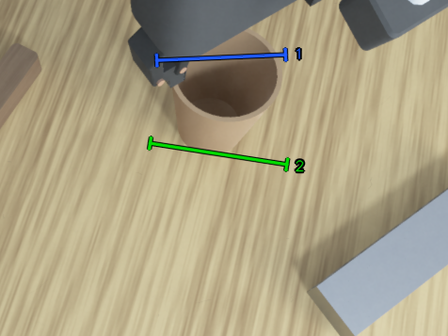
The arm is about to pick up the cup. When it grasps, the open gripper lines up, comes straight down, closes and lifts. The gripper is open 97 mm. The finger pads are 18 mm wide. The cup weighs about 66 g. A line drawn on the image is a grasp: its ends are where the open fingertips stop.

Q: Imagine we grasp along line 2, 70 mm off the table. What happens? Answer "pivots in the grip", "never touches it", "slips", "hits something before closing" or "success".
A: never touches it
